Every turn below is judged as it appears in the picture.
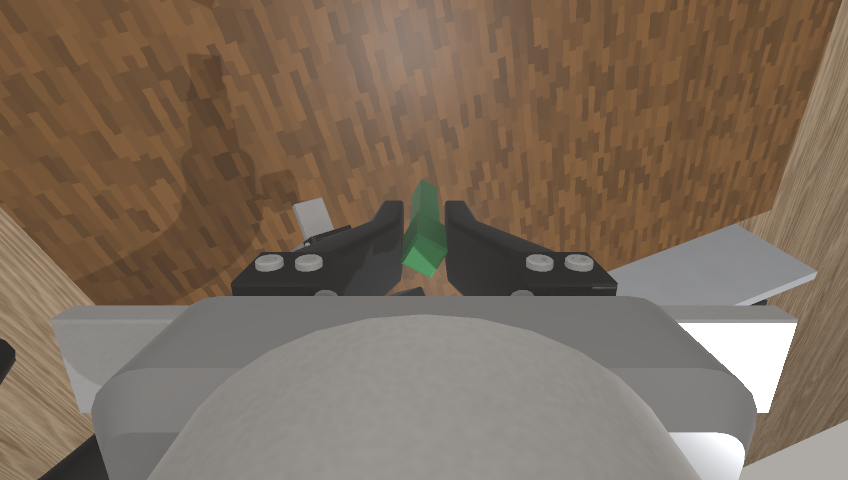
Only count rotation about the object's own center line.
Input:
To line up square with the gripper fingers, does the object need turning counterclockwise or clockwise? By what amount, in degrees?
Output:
counterclockwise, 29°
